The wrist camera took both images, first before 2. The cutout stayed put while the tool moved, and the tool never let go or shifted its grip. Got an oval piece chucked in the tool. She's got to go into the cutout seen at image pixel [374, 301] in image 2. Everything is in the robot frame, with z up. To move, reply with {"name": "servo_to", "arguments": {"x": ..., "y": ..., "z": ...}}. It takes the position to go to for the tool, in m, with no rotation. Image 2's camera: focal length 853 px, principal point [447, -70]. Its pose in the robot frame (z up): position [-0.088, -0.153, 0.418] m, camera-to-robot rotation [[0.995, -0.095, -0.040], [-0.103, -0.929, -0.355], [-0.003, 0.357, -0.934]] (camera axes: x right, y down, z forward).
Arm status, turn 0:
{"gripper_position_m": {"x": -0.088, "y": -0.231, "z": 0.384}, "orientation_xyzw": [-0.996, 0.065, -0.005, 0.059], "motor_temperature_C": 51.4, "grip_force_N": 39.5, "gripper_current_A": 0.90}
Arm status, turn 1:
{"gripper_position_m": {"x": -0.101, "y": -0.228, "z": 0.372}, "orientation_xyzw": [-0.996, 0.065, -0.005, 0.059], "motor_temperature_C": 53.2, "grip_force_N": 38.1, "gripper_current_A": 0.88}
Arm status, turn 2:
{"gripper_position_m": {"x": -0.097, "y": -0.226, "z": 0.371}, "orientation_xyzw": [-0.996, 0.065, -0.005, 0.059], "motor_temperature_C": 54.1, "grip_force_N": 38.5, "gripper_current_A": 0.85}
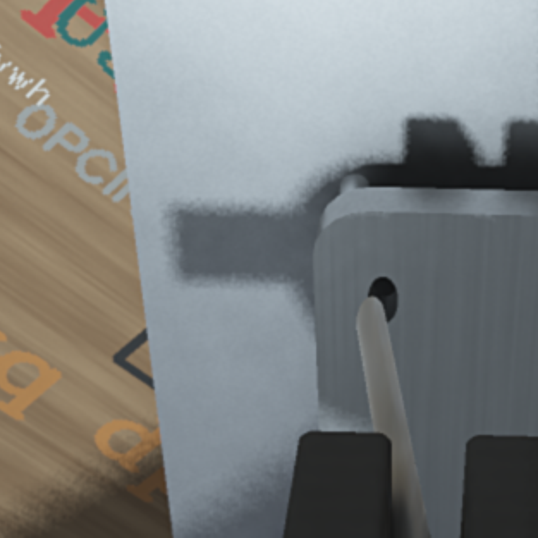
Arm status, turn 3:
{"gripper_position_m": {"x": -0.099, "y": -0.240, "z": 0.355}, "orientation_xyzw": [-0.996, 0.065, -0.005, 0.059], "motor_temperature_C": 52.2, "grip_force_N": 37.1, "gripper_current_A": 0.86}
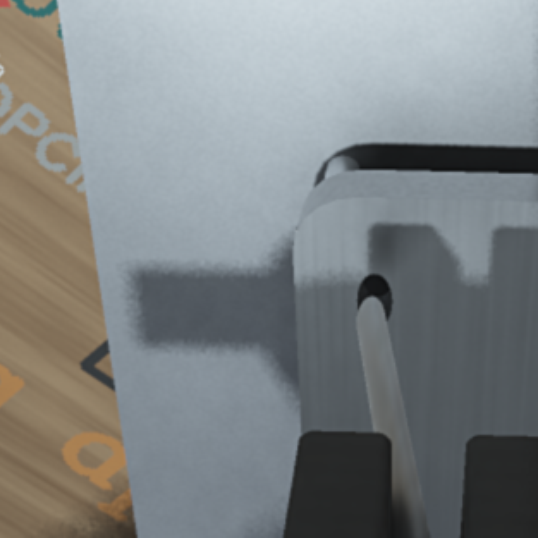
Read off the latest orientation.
[-0.996, 0.065, -0.005, 0.059]
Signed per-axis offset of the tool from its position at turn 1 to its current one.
{"x": 0.002, "y": -0.012, "z": -0.017}
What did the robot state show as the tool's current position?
{"x": -0.099, "y": -0.240, "z": 0.355}
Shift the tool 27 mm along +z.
{"name": "servo_to", "arguments": {"x": -0.099, "y": -0.240, "z": 0.382}}
